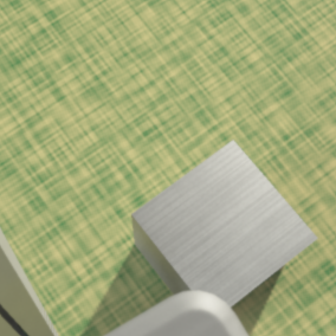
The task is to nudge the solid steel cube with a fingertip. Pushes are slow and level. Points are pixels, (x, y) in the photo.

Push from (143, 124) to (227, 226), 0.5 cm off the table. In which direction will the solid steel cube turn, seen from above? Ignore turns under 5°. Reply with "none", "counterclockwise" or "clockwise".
clockwise
